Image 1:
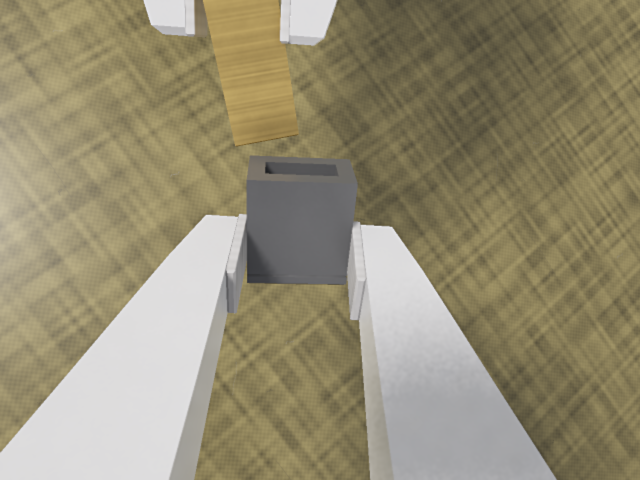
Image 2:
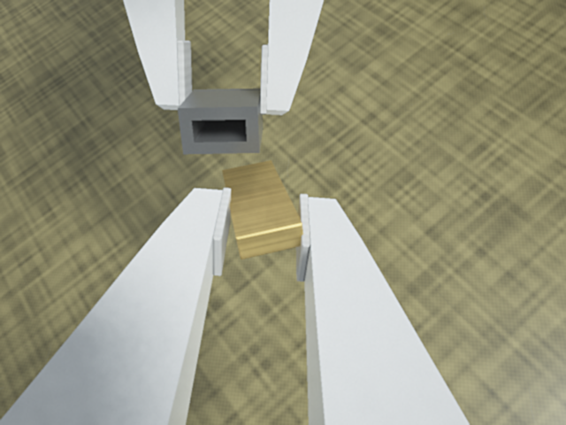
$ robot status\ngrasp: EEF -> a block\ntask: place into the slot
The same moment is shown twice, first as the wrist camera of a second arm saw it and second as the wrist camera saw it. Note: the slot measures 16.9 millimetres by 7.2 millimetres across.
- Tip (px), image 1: (266, 137)
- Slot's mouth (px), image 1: (301, 168)
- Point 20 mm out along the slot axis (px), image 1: (306, 82)
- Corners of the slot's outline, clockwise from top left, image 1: (265, 161), (335, 164), (338, 176), (264, 173)
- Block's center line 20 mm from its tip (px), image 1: (250, 55)
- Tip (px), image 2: (248, 173)
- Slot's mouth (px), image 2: (219, 131)
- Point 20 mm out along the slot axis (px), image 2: (210, 152)
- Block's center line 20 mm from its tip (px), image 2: (257, 199)
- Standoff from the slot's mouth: 2.7 mm
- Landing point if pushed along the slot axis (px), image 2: (248, 170)
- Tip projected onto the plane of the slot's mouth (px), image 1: (266, 147)
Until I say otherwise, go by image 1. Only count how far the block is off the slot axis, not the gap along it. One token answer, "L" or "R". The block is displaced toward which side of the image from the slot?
L
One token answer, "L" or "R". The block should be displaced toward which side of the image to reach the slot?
R
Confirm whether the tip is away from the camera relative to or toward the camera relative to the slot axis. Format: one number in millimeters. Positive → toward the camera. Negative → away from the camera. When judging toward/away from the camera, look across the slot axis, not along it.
-13.3
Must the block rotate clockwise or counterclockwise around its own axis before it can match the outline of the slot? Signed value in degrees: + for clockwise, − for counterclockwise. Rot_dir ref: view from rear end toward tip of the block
7
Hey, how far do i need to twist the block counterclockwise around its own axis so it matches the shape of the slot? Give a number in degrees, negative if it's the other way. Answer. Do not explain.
-7
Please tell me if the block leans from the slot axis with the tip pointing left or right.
Right
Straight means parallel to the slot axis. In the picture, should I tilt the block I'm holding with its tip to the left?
Yes
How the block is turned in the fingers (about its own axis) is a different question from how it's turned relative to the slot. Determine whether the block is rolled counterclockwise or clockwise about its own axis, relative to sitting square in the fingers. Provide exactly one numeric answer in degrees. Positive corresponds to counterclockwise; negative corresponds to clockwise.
13
